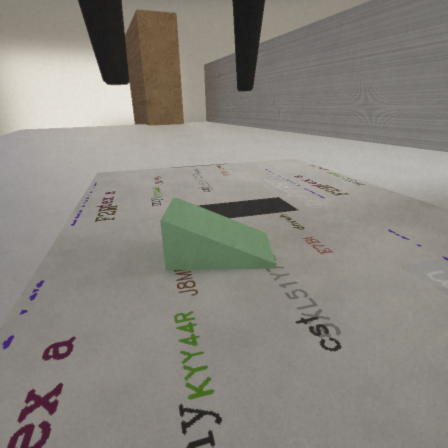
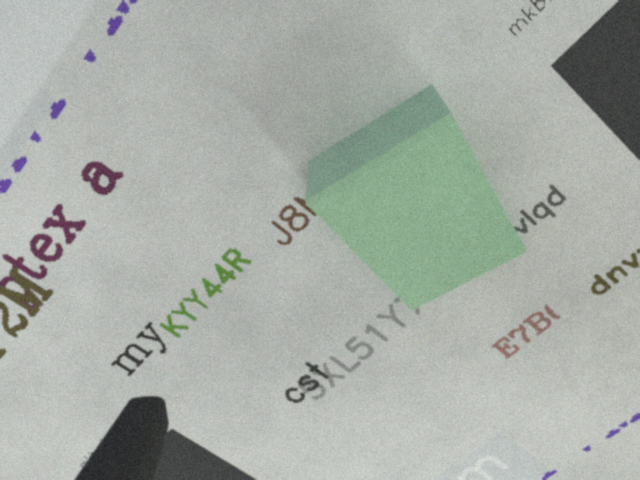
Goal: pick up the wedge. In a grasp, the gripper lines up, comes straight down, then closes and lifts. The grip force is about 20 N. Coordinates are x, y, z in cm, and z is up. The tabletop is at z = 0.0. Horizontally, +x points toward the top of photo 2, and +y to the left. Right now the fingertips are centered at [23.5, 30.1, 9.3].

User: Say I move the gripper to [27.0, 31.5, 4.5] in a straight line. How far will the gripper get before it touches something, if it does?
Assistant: All the way
